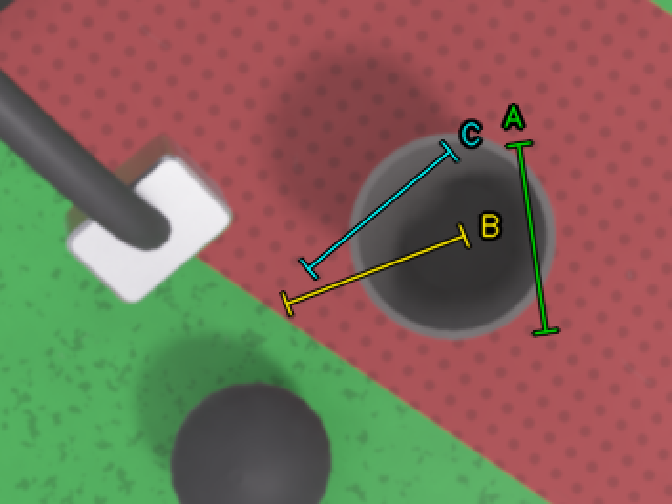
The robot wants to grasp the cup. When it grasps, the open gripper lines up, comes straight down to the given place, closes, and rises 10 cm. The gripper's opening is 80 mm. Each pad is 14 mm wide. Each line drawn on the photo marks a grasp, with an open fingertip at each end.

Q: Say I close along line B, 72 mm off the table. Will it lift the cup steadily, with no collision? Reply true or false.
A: true
